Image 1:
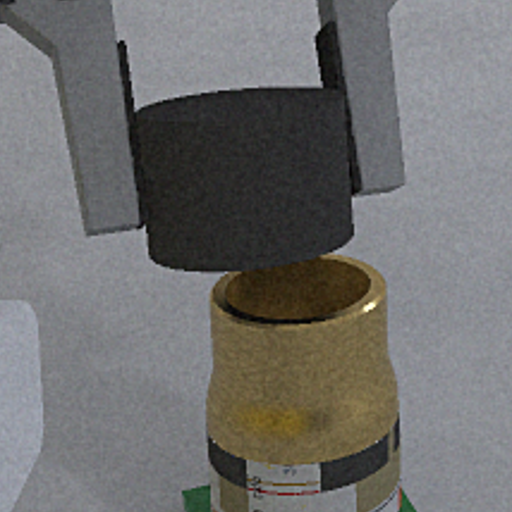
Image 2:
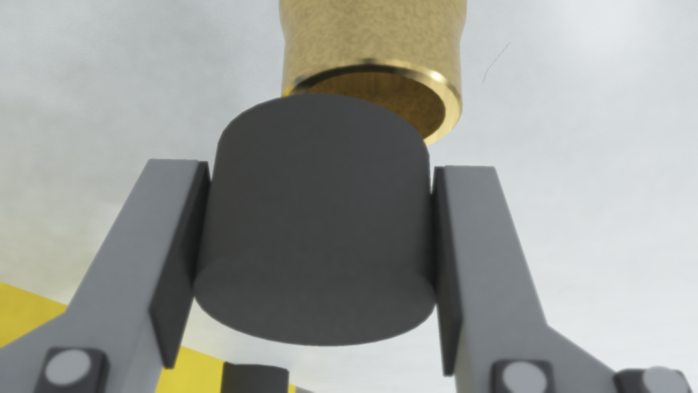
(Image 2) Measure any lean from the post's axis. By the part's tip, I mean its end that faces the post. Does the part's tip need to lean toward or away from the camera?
It needs to lean toward the camera.
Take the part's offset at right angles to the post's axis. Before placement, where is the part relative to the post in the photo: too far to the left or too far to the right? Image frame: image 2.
It's too far to the left.
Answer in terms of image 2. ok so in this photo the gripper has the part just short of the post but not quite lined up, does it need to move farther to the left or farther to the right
farther to the right
